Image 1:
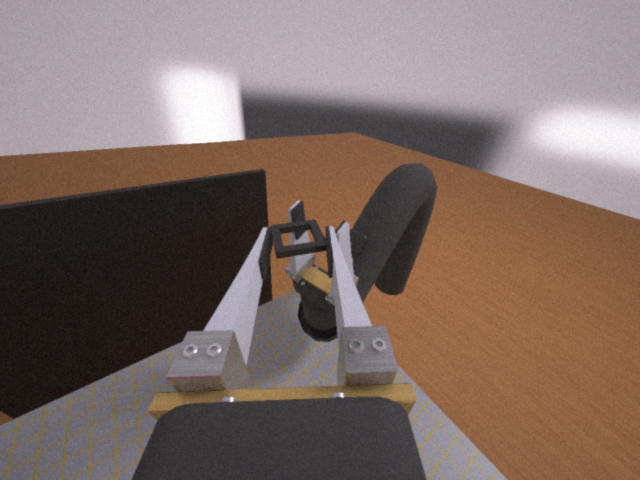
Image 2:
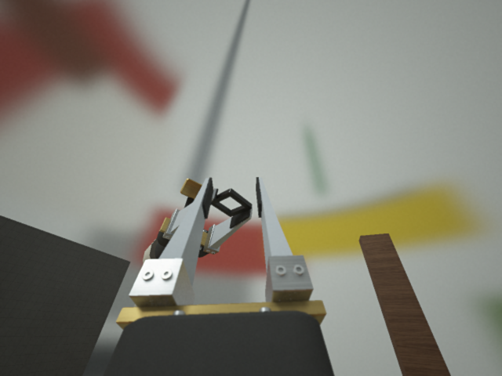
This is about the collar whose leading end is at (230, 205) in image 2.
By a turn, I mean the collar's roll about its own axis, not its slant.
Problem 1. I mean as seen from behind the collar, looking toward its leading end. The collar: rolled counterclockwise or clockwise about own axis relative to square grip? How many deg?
Counterclockwise, 13 degrees
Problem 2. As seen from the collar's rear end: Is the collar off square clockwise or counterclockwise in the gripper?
Counterclockwise
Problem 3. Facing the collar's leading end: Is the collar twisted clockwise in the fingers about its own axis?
Yes
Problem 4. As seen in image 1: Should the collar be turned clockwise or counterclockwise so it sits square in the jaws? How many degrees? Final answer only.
Clockwise, 13 degrees
